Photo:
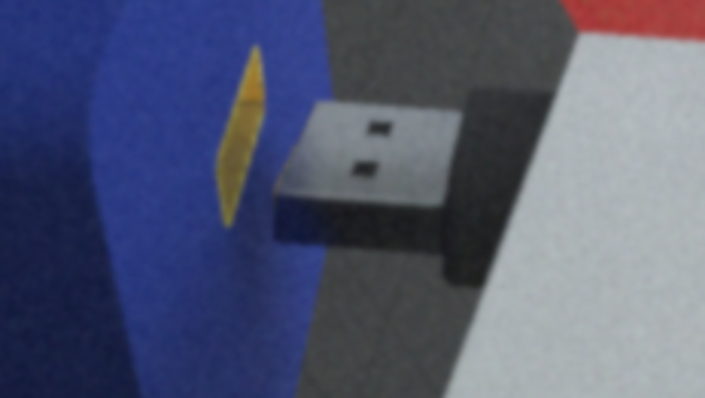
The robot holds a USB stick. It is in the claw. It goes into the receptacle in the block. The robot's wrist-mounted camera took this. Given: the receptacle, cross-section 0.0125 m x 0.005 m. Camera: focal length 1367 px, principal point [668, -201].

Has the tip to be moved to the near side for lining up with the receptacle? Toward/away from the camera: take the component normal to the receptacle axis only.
Yes
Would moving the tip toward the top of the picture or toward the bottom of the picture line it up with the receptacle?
Up
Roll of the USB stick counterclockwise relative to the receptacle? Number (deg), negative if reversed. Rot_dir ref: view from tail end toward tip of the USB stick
-8
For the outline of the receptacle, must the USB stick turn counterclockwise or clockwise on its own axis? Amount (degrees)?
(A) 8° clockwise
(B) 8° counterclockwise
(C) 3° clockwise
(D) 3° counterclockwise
B
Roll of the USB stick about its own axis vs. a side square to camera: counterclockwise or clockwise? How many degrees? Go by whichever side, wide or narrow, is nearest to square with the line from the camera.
Counterclockwise, 35°
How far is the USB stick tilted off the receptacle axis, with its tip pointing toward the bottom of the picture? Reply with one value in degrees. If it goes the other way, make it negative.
-6
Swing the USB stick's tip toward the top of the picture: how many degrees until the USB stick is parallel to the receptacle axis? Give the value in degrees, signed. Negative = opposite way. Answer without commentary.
-6
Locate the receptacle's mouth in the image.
[242, 132]
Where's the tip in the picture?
[294, 168]
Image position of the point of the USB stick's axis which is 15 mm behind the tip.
[497, 183]
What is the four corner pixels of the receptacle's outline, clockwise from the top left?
[255, 51], [263, 103], [227, 220], [218, 166]
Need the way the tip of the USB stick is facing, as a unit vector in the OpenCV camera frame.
[-1.00, -0.08, -0.03]
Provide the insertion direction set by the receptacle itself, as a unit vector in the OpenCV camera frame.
[-1.00, 0.01, -0.07]
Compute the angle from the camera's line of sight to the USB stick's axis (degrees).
78°
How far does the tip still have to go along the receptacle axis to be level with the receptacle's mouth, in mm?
3 mm
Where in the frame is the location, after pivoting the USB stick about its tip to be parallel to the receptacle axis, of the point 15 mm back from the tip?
[498, 163]
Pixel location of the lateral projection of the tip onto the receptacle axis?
[290, 131]
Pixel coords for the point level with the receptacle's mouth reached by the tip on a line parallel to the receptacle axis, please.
[247, 169]
